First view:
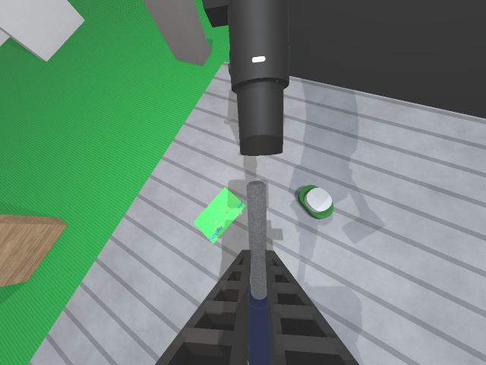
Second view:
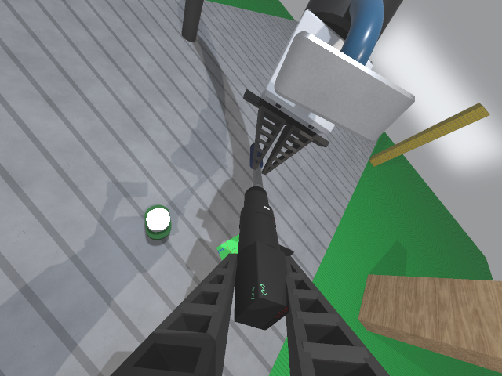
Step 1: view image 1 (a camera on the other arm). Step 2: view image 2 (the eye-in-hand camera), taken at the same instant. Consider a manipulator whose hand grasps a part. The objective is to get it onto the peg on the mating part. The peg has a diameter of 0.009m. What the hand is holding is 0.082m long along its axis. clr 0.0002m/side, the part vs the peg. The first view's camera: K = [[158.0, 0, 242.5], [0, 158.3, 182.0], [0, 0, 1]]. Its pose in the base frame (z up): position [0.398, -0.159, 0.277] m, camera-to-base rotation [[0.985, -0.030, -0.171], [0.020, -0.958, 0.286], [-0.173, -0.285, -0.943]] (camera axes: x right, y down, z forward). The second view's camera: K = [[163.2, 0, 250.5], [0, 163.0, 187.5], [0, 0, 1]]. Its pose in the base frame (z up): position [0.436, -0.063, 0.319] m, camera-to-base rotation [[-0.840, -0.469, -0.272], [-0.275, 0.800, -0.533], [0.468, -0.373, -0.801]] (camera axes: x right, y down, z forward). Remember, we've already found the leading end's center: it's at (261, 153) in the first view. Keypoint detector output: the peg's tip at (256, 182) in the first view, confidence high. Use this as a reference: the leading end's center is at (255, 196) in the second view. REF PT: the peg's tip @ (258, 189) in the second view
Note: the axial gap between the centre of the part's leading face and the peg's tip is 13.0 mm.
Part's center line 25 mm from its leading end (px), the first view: (259, 87)
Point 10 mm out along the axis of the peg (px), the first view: (255, 160)
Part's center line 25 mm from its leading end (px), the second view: (256, 215)
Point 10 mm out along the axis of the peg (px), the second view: (258, 195)
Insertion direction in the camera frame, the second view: [0.01, -0.46, 0.89]
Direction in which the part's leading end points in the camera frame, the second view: [0.00, -0.46, 0.89]
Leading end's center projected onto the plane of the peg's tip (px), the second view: (255, 188)
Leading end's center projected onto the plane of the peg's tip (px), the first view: (261, 182)

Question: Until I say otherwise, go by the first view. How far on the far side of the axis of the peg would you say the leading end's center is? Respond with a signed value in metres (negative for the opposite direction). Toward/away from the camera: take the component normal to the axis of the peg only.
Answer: 0.000

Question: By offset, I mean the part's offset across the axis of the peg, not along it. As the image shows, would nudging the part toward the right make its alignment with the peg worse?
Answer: Yes

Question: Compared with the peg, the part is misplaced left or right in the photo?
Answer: Right

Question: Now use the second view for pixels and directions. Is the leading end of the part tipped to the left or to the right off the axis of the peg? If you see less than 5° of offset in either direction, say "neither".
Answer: neither
